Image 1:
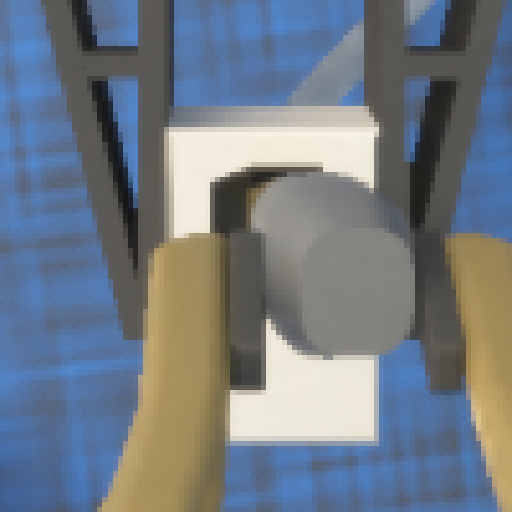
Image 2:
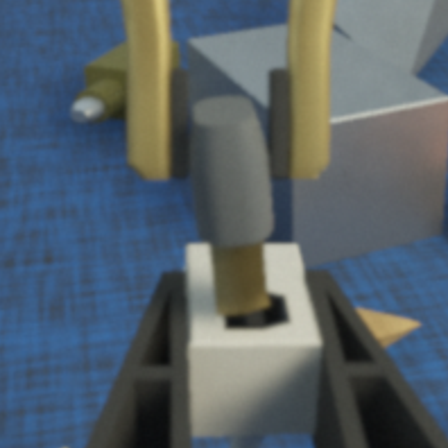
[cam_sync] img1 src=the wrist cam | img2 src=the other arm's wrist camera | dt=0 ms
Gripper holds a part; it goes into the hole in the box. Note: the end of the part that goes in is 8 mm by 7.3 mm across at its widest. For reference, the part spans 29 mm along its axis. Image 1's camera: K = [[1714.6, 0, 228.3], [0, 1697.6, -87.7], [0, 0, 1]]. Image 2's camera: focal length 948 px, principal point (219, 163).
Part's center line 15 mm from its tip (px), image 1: (322, 255)
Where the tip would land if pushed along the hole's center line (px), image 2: (240, 311)
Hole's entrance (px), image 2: (255, 309)

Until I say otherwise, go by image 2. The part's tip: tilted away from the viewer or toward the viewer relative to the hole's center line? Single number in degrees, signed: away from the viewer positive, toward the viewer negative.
3

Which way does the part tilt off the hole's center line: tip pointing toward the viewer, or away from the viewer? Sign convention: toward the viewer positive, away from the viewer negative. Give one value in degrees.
-3
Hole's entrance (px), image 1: (265, 223)
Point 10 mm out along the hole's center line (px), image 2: (258, 248)
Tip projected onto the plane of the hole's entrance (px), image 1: (291, 218)
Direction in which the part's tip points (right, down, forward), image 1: [-0.11, 0.02, 0.99]
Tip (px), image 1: (292, 223)
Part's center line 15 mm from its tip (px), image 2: (232, 205)
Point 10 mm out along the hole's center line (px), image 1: (268, 249)
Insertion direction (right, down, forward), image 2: [-0.02, 0.91, 0.42]
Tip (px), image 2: (241, 297)

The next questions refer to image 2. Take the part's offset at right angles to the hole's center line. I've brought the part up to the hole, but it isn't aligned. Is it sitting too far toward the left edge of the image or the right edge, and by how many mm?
The left edge, 2.1 mm

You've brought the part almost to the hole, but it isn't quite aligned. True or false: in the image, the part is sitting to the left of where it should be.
True
